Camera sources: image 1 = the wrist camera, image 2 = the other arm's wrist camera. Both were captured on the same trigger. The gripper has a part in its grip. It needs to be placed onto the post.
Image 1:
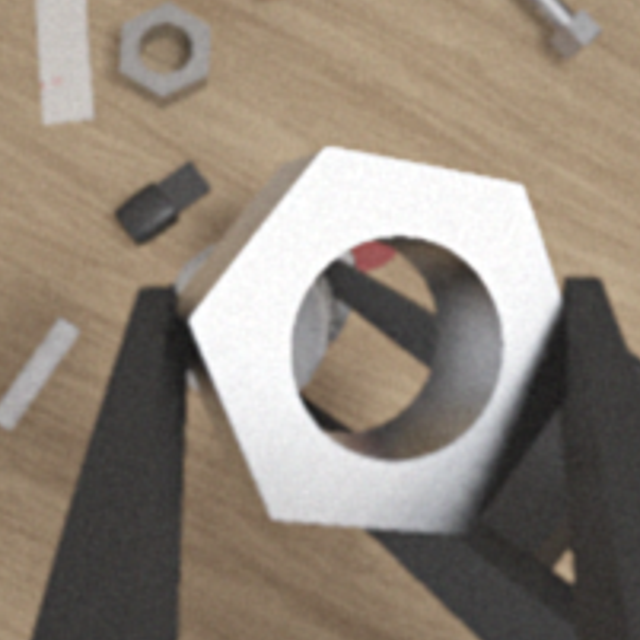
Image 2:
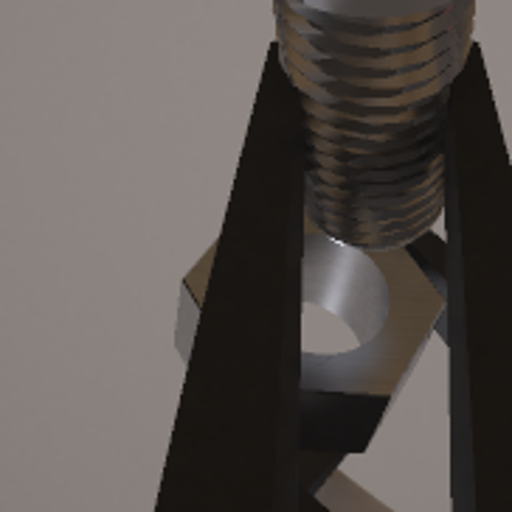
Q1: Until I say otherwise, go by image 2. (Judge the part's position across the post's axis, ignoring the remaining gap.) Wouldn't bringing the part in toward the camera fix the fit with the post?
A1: No
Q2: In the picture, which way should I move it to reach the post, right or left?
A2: right
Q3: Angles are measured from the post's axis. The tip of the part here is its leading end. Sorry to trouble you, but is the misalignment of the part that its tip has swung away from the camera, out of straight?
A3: Yes
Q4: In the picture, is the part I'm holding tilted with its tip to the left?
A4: No
